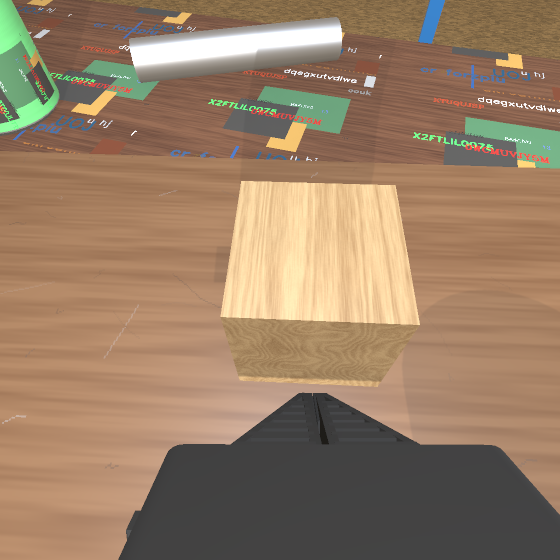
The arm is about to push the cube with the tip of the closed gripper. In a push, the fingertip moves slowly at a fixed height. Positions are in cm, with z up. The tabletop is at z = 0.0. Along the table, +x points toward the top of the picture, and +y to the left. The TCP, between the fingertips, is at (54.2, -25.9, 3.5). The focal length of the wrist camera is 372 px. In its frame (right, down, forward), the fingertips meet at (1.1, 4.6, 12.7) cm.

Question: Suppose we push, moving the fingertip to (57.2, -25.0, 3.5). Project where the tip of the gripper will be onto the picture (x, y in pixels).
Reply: (285, 334)

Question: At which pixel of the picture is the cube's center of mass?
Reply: (312, 289)

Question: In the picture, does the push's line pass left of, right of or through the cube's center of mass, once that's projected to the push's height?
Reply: Left of it

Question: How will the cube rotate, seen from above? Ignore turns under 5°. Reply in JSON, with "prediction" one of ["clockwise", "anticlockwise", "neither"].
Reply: {"prediction": "clockwise"}

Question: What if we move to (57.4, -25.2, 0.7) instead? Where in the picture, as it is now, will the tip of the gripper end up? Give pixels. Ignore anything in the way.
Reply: (288, 358)

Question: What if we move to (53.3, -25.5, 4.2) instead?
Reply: (302, 440)

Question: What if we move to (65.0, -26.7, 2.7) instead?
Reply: (316, 204)

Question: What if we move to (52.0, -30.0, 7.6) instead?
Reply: (517, 475)

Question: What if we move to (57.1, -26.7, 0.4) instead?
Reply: (322, 367)

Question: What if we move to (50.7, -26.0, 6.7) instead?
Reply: (333, 549)
